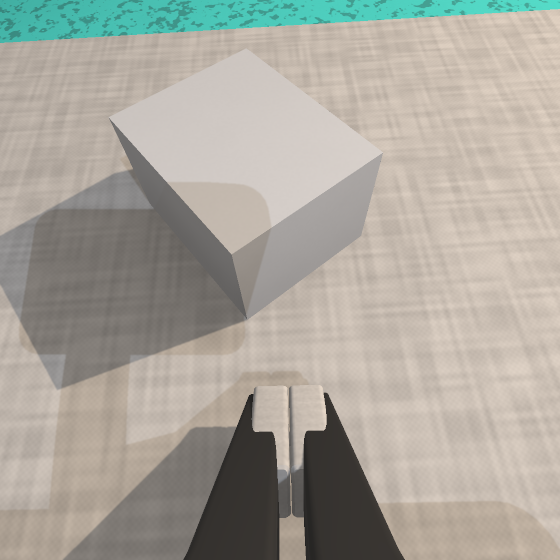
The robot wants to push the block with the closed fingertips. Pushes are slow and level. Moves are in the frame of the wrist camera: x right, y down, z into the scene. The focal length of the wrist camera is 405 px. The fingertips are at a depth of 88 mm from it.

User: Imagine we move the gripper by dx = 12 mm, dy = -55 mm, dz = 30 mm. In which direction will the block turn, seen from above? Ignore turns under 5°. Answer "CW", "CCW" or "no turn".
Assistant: CCW
